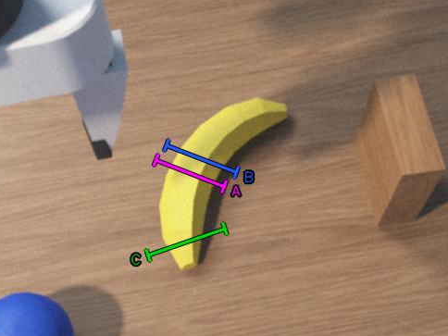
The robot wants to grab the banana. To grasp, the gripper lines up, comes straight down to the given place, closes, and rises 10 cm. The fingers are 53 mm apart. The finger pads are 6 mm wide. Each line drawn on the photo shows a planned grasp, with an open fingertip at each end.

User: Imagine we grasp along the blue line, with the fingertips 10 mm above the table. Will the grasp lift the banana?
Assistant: Yes.
